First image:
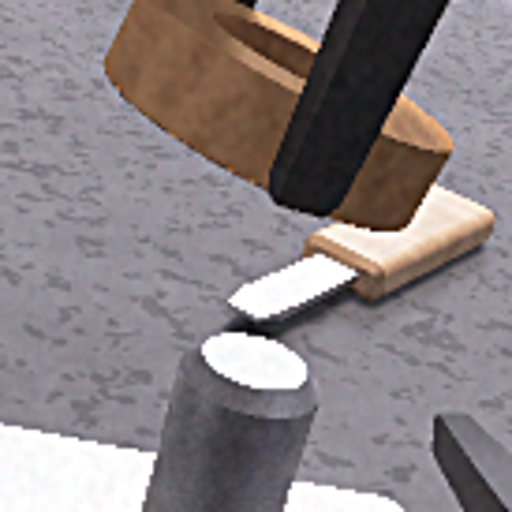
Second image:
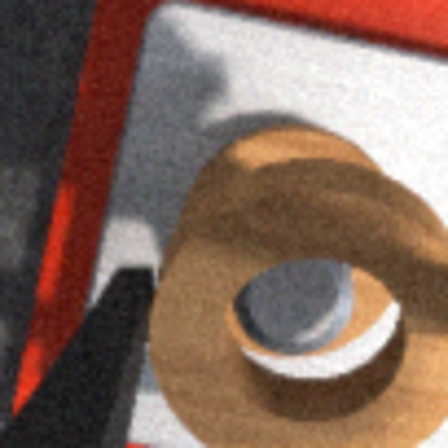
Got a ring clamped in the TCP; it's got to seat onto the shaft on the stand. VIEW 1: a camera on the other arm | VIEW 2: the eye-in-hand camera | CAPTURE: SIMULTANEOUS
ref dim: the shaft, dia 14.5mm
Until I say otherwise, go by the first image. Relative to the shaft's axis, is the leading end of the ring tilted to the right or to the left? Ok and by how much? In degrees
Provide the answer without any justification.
left, 13.5 degrees
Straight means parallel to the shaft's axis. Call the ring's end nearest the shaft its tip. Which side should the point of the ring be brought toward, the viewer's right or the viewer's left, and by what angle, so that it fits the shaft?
The viewer's right, 13.5°
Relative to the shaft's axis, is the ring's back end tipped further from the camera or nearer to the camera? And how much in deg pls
further, 5.6 degrees
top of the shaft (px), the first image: x=255, y=360
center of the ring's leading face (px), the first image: x=257, y=140
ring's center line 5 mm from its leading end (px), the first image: x=283, y=93
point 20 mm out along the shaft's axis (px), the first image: x=307, y=174
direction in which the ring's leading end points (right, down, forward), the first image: [-0.43, 0.82, 0.38]
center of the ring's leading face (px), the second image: x=311, y=301
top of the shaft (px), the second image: x=293, y=299
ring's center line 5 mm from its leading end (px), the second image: x=312, y=324
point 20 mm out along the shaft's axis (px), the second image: x=293, y=343
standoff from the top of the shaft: 22.0 mm
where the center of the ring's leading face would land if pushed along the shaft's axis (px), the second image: x=308, y=257
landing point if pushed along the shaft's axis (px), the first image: x=203, y=347
